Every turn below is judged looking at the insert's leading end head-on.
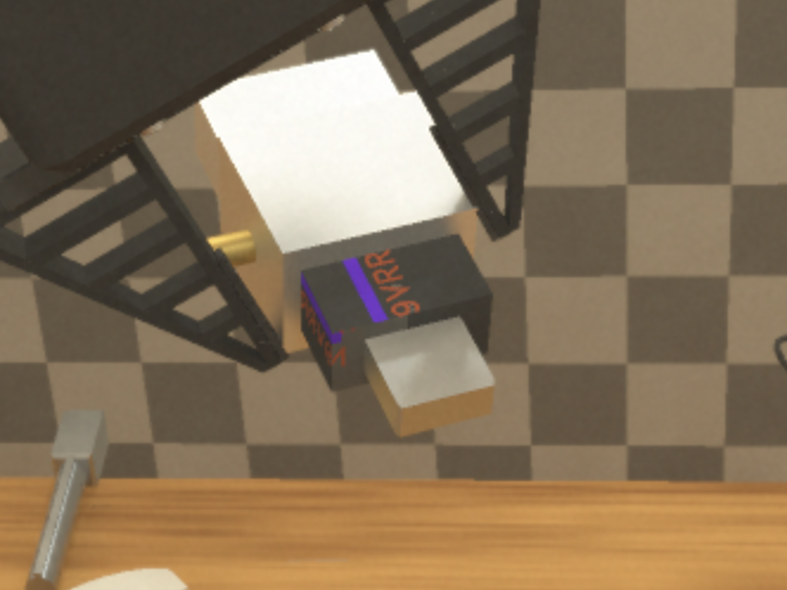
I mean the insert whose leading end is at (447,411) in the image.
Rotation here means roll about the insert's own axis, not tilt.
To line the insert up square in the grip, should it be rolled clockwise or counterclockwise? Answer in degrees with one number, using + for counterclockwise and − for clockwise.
25
